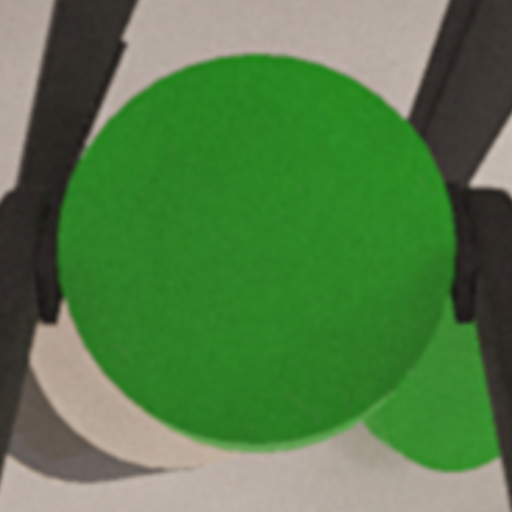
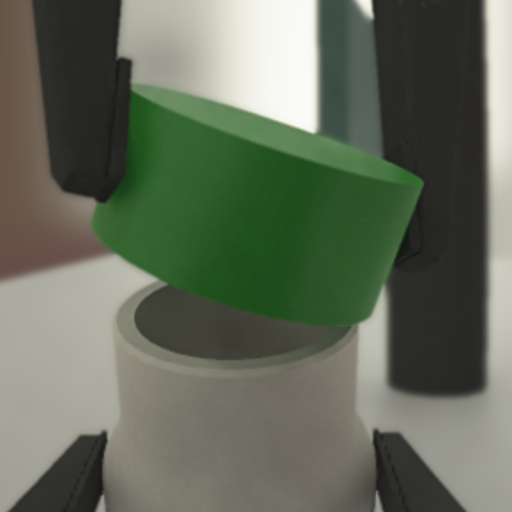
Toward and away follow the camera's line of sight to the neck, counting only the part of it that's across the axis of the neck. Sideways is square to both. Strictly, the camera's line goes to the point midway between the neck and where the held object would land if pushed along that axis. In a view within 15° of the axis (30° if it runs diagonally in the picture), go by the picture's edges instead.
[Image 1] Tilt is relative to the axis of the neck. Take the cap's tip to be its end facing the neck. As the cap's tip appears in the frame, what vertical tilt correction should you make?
Tip tilted up
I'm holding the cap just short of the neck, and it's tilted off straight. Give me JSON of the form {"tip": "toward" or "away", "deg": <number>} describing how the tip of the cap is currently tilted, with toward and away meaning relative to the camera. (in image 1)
{"tip": "away", "deg": 18}
